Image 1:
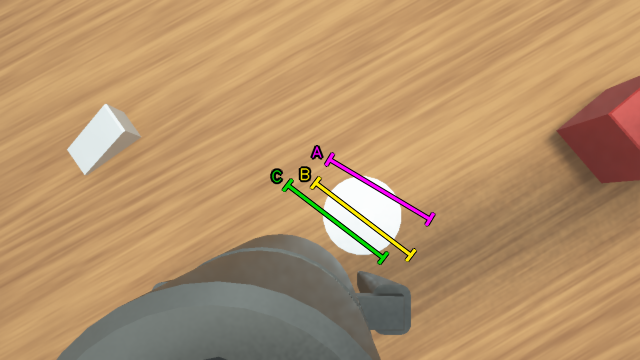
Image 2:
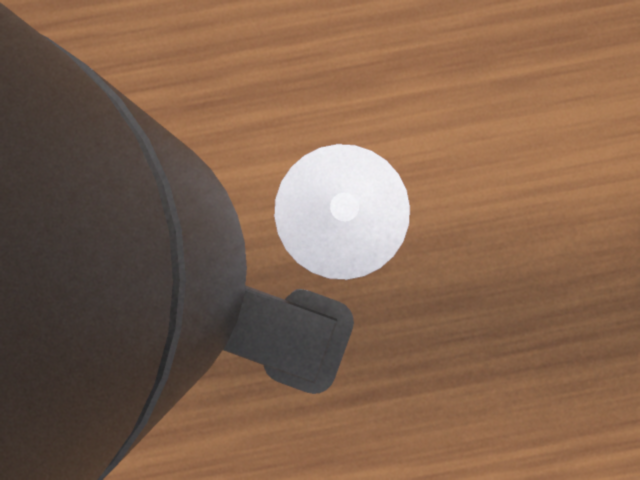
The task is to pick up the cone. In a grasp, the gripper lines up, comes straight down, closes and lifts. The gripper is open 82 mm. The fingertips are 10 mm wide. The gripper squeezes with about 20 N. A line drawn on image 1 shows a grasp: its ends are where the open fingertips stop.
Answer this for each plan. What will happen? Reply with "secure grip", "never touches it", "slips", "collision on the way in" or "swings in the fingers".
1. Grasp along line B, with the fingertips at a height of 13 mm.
slips
